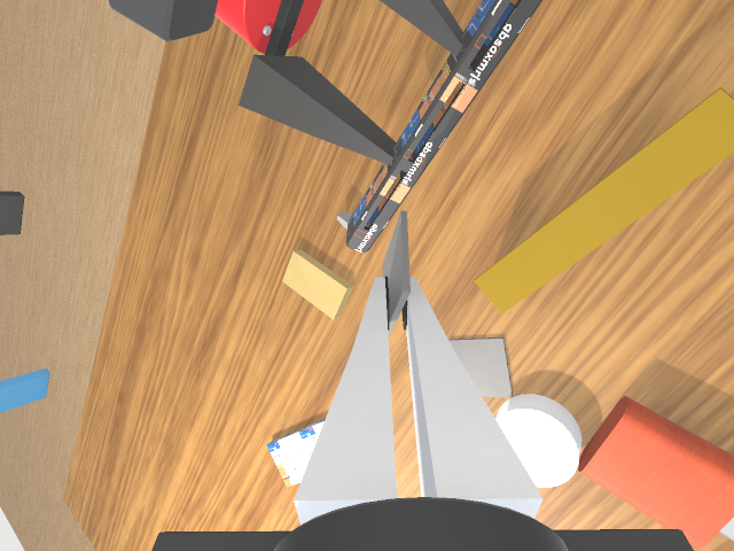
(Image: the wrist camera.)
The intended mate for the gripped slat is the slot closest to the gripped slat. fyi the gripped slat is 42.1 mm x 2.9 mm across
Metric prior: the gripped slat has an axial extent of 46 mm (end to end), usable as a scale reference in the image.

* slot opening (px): (383, 202)
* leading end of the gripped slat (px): (393, 240)
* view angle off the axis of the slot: 32.9°
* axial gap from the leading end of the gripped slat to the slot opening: 25.9 mm
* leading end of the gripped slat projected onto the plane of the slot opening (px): (392, 211)

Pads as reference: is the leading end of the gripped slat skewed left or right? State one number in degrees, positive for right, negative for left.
1.9

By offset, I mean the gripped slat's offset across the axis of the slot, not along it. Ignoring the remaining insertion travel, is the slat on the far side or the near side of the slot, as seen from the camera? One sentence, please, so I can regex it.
It is on the far side.

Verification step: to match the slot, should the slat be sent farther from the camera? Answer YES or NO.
NO

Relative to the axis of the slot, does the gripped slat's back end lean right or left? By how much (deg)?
1.3° left

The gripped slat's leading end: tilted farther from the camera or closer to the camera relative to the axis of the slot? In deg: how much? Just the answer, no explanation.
9.9° closer

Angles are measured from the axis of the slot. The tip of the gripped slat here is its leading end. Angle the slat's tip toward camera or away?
away

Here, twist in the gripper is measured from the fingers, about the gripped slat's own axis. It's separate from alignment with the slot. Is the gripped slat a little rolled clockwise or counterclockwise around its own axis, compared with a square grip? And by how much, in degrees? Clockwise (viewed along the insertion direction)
12.2° clockwise

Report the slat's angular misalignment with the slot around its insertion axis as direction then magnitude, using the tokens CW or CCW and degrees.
CCW 17.4

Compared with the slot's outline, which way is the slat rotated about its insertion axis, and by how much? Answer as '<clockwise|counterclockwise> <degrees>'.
counterclockwise 17.4
